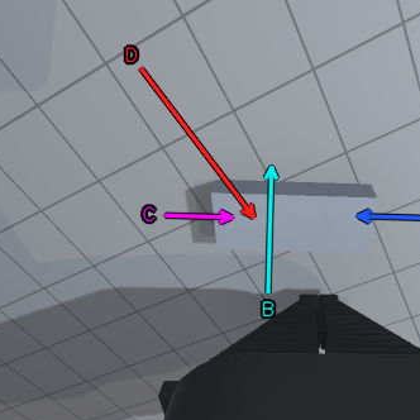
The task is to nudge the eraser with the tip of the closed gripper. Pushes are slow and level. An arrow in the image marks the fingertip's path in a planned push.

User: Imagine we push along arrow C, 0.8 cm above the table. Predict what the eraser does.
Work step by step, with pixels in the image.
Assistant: The push goes from (166, 215) to (231, 217).
In the image, it goes mostly right.
The center of mass is at (293, 216).
The push's line passes through the center of mass.
Pushing right, through the center of mass, slides it with almost no turn.
Answer: It slides along with almost no turn.
